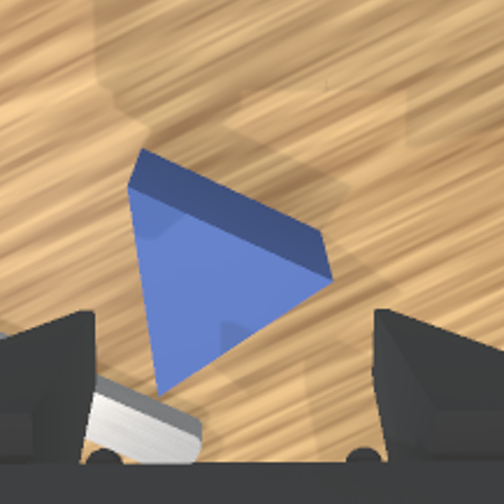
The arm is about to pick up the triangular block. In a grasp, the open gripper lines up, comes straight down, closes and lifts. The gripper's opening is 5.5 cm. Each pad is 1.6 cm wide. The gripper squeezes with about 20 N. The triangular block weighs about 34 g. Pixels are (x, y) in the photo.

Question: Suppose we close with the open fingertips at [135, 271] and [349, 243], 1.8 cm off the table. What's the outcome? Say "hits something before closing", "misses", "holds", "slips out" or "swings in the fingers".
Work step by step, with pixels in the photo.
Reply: Way in: clear.
The fingers overlap it by 1.2 cm from their tips.
Width at the pads: 4.5 cm
Once gripped, the pads press on it head-on.
Weight: about 34 g
Center of mass: [208, 262], 0.7 cm horizontally from the middle of where it's gripped
The pads can hold that.
Answer: holds
